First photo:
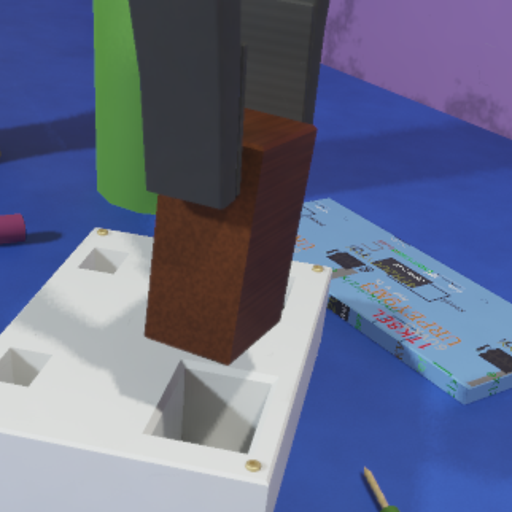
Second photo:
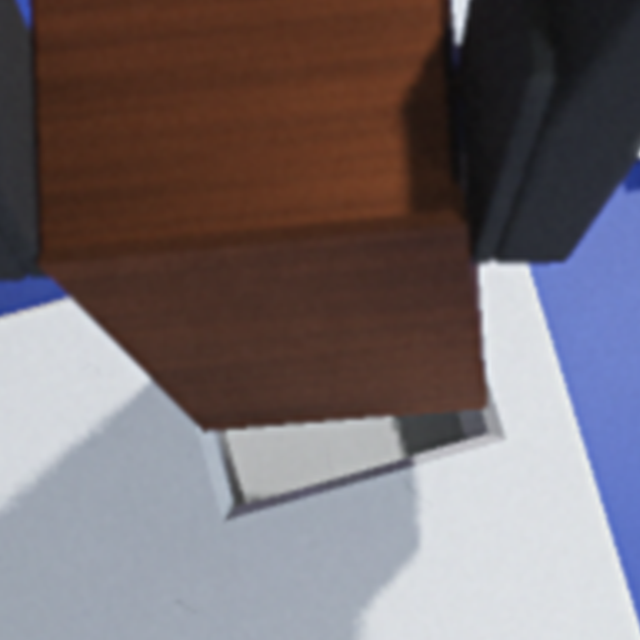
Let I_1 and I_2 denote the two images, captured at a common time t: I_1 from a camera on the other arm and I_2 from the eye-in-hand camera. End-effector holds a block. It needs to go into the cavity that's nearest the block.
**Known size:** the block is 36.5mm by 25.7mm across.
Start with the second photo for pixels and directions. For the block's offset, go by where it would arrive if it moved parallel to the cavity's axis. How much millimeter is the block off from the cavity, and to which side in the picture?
2 mm to the right
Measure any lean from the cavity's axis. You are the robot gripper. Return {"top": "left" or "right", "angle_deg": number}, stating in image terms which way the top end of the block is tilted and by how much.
{"top": "left", "angle_deg": 5.9}
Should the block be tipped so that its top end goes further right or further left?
right
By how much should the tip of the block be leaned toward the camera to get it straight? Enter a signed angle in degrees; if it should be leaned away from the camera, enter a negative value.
-2.0°
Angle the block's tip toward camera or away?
away
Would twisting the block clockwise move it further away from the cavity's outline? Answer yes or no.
Yes
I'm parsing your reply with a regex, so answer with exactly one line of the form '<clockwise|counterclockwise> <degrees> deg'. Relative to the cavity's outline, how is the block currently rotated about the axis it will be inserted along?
clockwise 12.9 deg
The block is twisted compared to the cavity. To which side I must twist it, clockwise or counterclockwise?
Counterclockwise
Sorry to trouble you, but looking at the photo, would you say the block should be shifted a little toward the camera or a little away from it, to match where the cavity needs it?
away
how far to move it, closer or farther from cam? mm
farther, 1 mm
